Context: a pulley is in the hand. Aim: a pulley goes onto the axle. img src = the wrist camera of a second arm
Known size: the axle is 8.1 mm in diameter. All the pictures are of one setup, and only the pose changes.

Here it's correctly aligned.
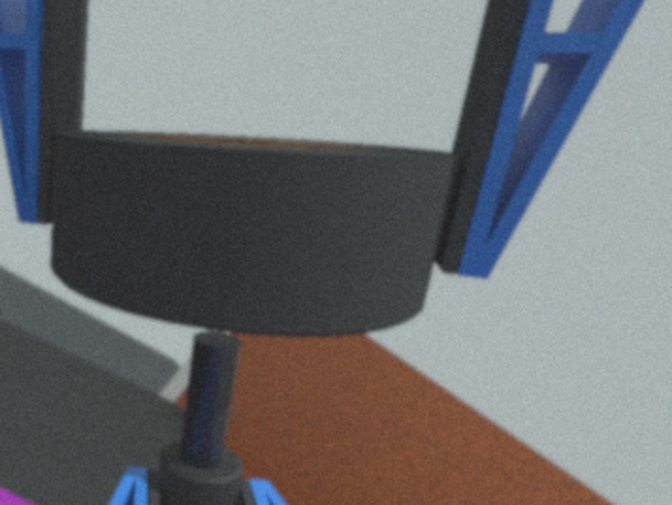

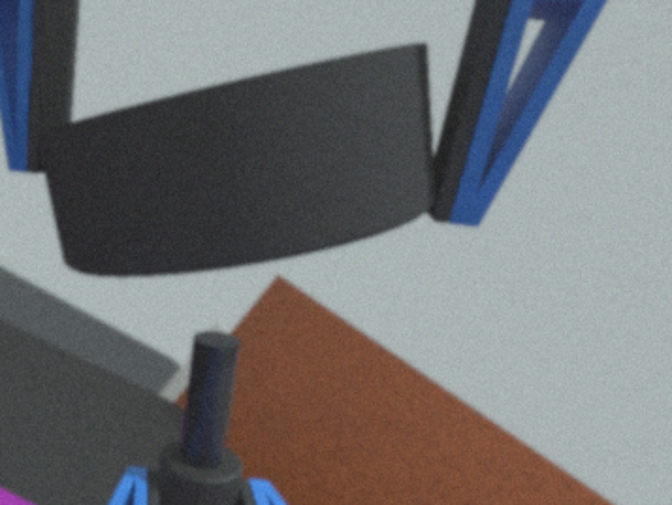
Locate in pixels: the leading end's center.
(234, 229)

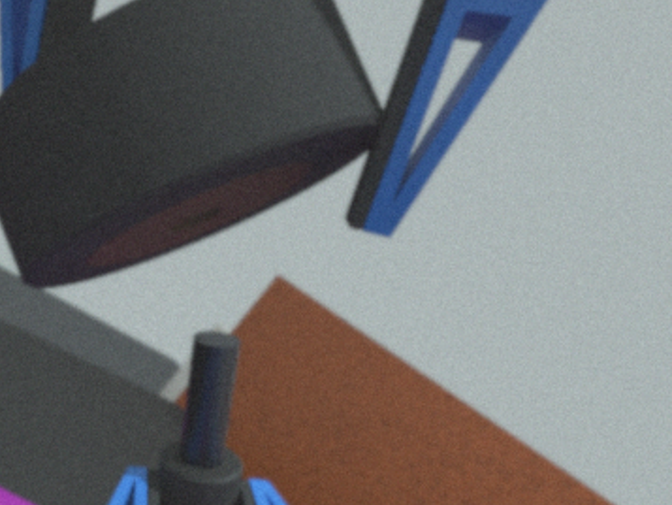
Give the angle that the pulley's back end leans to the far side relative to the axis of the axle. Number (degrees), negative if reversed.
17.9
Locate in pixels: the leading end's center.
(196, 220)

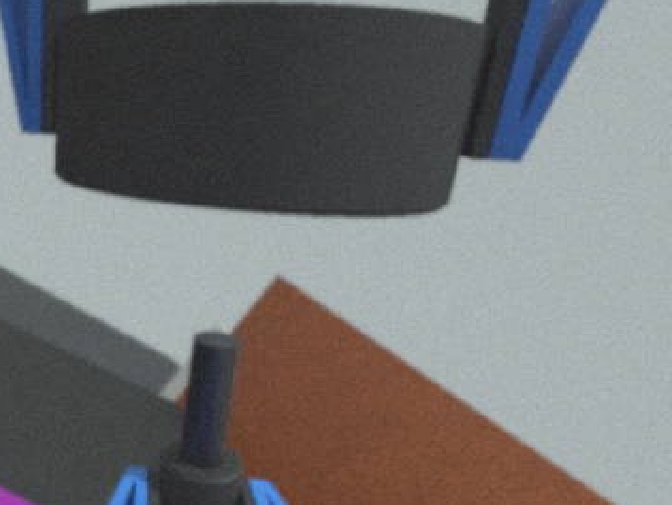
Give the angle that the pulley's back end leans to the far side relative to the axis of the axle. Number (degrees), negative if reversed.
0.0
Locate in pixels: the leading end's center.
(237, 186)
